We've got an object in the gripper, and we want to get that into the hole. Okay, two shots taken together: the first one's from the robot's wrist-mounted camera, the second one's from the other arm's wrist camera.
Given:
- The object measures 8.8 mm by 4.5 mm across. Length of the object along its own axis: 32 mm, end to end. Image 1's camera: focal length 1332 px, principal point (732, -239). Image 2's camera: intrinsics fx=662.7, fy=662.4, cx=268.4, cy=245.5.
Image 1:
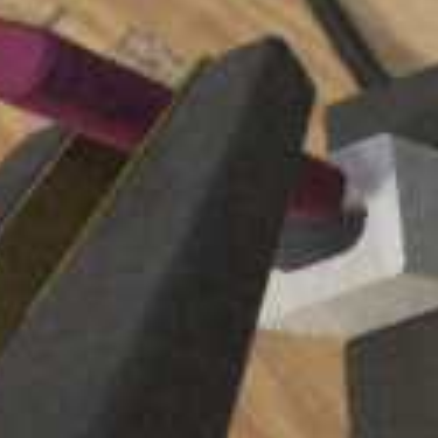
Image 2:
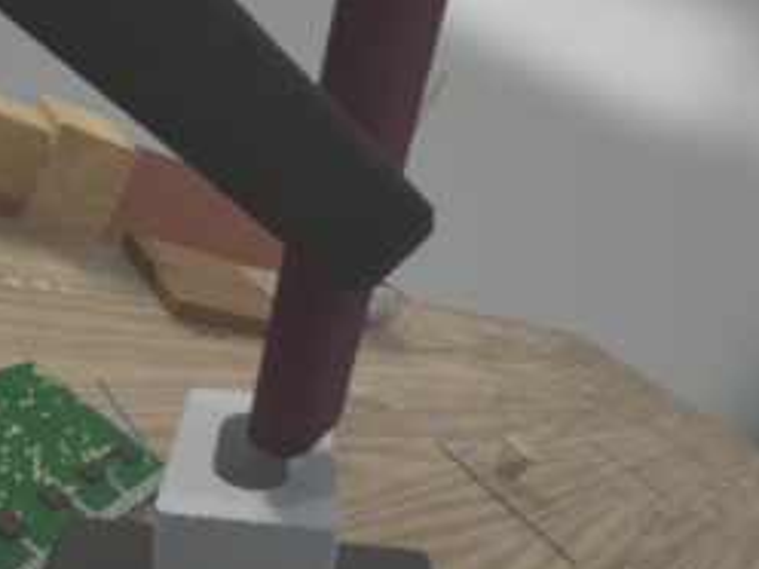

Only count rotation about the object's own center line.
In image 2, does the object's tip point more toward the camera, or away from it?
away

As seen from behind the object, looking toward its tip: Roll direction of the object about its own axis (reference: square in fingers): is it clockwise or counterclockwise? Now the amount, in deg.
clockwise, 29.8 deg

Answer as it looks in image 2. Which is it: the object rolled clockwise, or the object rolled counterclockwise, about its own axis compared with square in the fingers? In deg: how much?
clockwise, 29.8 deg

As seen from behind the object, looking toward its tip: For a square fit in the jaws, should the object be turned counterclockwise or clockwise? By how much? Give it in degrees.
counterclockwise, 29.8 deg

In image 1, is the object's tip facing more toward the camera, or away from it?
away
